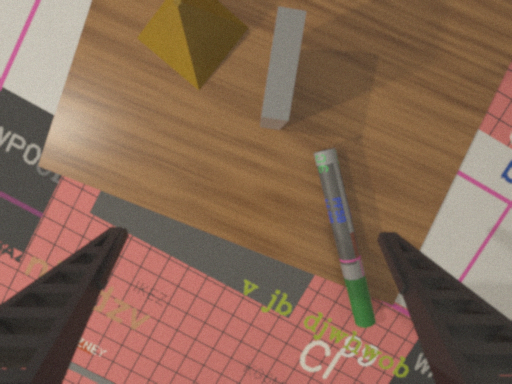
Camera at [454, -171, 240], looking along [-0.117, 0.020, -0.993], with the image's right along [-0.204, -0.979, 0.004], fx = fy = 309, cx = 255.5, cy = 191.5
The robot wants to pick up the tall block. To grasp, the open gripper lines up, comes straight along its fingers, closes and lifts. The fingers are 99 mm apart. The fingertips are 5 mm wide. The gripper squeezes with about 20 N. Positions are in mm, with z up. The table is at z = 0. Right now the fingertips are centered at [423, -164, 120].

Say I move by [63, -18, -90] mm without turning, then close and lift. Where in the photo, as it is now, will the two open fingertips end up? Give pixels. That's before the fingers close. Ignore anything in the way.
[186, 101] and [336, 104]

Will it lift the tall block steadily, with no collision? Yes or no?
Yes

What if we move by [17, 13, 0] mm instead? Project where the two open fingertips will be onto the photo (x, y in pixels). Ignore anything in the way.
[84, 195] and [338, 200]

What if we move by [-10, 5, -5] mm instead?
[126, 253] and [363, 257]

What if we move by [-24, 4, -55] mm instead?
[170, 248] and [340, 251]

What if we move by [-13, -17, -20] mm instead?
[189, 240] and [402, 244]
